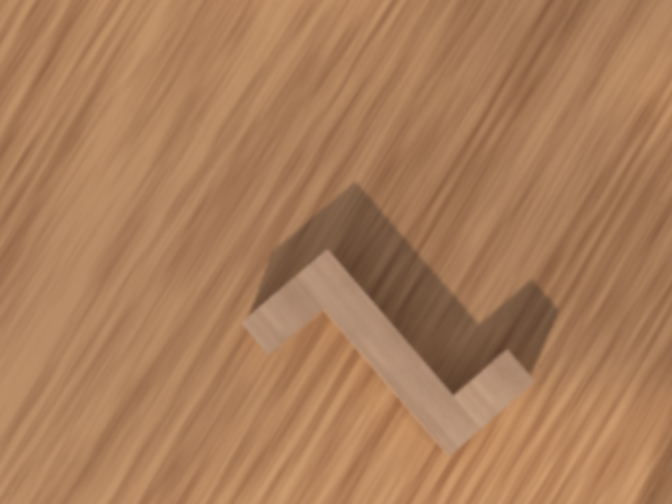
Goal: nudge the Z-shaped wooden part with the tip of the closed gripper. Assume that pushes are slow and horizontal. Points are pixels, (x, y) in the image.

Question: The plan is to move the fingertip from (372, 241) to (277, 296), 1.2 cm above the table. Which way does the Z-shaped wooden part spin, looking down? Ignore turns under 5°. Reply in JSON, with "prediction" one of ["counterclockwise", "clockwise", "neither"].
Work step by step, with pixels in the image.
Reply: In the image, it goes mostly left.
The center of mass is at (387, 352).
The push's line passes above the center of mass.
Pushing left, above the center of mass, turns it counterclockwise.
Answer: {"prediction": "counterclockwise"}
